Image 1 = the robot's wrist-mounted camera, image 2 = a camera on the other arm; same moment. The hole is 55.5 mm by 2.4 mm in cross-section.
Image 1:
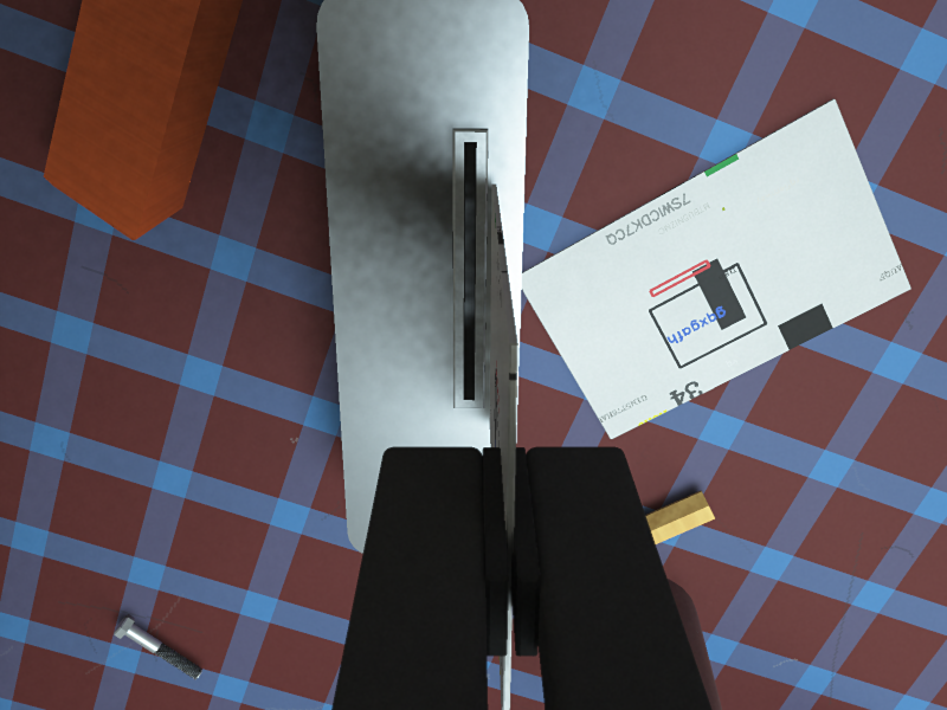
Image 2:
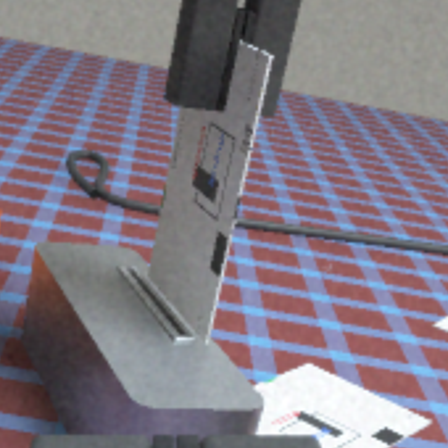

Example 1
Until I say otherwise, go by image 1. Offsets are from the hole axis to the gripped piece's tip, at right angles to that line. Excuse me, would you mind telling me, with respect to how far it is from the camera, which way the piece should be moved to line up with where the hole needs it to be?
Nearer the camera
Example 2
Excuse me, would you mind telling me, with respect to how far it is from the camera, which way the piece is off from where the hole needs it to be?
Too far from the camera
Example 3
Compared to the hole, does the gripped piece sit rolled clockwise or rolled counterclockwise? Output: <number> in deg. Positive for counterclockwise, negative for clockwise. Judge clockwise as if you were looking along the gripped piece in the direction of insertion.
0
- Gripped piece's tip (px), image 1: x=492, y=312
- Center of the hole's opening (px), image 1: x=469, y=279
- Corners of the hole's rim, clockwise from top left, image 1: x=464, y=141, x=476, y=141, x=474, y=400, x=463, y=400
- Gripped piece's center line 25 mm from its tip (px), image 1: x=495, y=358
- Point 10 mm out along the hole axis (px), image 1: x=469, y=294
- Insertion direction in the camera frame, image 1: [0.00, -0.39, 0.92]
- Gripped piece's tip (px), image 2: x=175, y=308
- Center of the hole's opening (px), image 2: x=154, y=299
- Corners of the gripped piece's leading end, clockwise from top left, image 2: x=148, y=278, x=151, y=278, x=206, y=342, x=203, y=342
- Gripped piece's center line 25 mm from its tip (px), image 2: x=190, y=235
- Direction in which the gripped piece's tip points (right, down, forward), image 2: [-0.18, 0.91, 0.38]
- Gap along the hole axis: 0.1 mm
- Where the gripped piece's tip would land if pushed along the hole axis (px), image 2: x=175, y=308
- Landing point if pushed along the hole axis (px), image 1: x=492, y=312
